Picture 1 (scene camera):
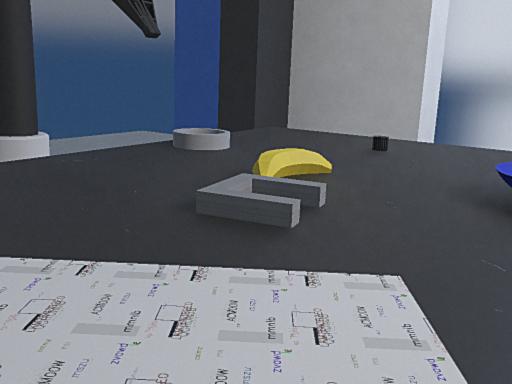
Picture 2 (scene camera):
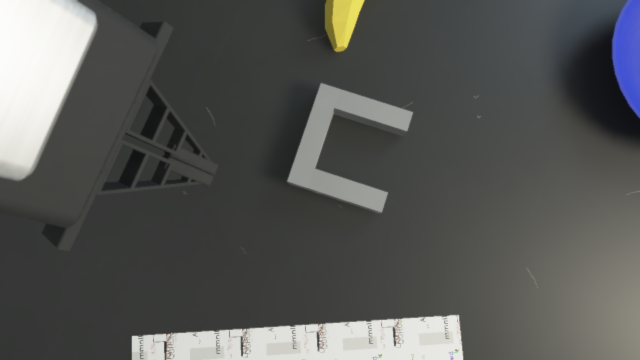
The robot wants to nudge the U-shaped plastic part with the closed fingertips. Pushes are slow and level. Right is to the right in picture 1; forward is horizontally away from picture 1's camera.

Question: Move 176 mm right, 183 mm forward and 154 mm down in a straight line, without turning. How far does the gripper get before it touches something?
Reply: About 282 mm
